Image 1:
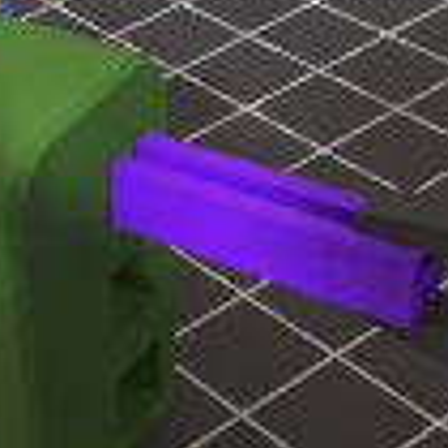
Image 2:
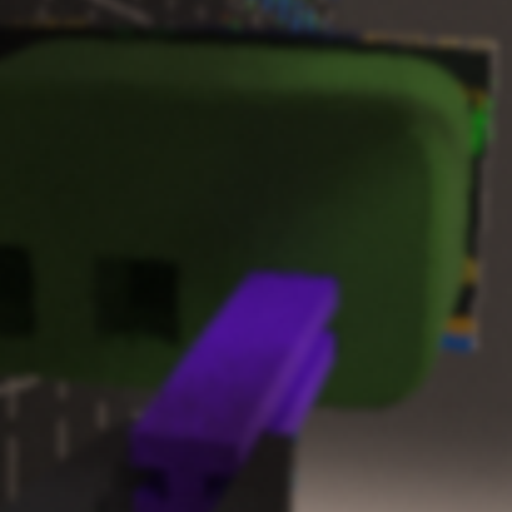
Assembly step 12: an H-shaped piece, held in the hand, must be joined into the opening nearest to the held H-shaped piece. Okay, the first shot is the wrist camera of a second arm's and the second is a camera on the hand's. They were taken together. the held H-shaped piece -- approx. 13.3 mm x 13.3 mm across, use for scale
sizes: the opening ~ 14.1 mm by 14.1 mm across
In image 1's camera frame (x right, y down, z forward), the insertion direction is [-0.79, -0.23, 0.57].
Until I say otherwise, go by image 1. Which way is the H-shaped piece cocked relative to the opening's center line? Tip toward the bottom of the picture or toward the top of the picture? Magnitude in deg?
down, 0.1°

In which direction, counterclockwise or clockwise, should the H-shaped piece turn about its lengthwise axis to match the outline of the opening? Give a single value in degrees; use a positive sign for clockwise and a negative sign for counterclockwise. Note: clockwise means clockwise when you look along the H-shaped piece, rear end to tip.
0.0

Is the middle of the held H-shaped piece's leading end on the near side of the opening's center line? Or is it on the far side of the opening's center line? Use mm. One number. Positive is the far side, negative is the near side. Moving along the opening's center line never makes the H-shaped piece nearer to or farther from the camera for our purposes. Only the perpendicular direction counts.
-0.1
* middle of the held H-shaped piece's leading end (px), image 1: x=128, y=177
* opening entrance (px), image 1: x=127, y=177
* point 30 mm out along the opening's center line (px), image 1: x=271, y=224
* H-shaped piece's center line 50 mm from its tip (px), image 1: x=377, y=258
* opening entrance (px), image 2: x=292, y=315
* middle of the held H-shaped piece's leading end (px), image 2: x=293, y=315
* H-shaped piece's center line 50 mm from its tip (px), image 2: x=205, y=454
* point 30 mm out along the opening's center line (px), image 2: x=244, y=390
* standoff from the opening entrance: 0.2 mm
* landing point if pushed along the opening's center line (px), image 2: x=293, y=315
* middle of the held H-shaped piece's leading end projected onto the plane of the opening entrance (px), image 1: x=127, y=177
